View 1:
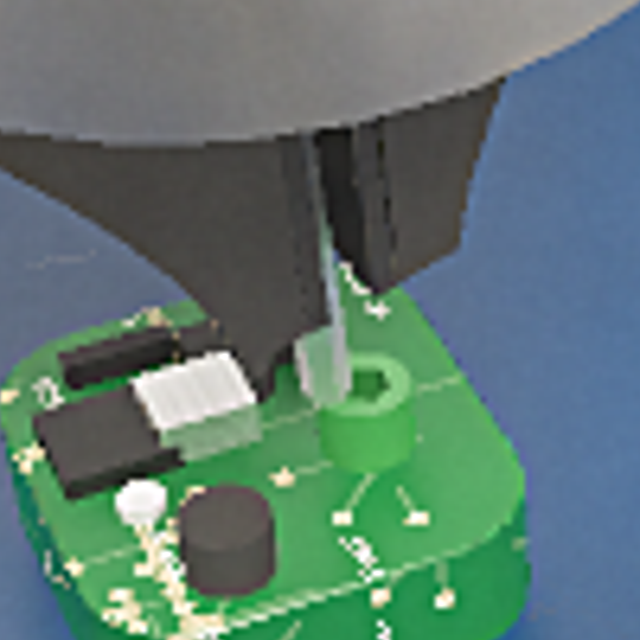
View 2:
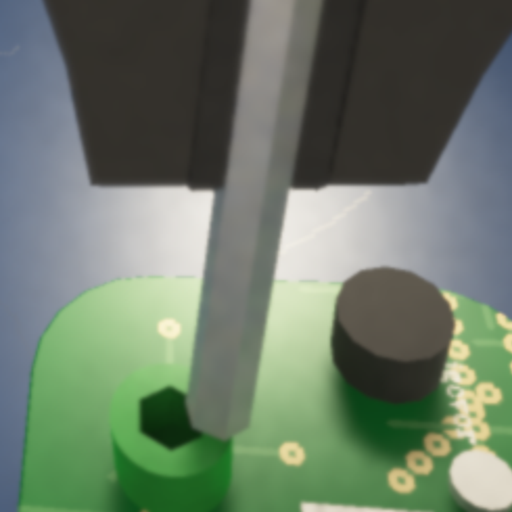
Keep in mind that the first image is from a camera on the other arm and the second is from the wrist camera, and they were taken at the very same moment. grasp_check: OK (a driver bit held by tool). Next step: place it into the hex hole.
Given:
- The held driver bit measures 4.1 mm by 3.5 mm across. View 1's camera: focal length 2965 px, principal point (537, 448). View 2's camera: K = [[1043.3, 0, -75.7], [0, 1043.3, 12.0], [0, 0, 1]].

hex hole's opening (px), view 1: (362, 385)
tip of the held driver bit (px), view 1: (327, 388)
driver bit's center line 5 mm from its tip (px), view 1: (321, 352)
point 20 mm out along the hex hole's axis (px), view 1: (342, 182)
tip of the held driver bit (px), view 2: (216, 417)
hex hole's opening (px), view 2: (170, 417)
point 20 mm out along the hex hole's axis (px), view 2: (162, 219)
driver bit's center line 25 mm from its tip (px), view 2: (267, 77)
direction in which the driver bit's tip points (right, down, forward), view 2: [0.02, 0.89, 0.45]
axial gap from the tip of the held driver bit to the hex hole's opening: 0.06 cm
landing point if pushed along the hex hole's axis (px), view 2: (216, 422)
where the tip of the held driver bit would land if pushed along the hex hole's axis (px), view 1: (328, 394)
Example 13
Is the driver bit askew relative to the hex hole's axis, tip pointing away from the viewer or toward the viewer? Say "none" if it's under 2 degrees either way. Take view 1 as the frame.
away
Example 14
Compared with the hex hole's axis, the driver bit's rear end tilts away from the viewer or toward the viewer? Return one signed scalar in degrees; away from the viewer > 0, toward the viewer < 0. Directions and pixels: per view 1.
-15.2
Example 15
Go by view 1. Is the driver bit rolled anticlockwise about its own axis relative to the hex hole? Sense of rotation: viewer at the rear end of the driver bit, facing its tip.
yes
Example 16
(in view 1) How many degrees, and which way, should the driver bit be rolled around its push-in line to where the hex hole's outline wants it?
9.9° clockwise.
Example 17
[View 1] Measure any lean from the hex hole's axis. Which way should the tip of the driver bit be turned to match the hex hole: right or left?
Left
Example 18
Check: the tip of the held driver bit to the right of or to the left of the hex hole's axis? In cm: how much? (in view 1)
left, 0.28 cm
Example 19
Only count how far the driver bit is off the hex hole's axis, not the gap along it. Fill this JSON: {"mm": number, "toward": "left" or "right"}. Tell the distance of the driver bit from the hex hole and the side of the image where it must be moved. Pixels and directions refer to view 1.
{"mm": 2.8, "toward": "right"}
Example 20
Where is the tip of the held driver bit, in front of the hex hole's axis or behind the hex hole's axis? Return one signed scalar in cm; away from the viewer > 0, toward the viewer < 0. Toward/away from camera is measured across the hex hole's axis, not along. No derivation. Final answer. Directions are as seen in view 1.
-0.07
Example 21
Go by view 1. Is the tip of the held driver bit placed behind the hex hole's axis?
no
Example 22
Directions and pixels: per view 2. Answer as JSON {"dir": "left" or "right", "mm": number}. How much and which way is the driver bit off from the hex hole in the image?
{"dir": "right", "mm": 2.9}
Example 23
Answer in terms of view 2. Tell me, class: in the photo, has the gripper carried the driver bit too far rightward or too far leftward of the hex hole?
It has carried it too far rightward.
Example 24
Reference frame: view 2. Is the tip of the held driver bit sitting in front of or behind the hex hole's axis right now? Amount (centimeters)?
in front, 0.01 cm
